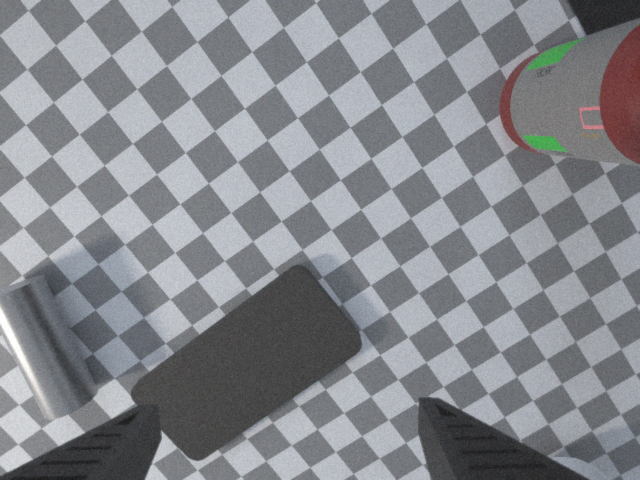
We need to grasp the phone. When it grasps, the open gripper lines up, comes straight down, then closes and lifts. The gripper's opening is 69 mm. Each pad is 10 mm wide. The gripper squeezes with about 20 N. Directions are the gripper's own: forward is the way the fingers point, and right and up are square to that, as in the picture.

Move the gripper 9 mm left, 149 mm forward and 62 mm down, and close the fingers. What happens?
A finger hits the phone on the way in.
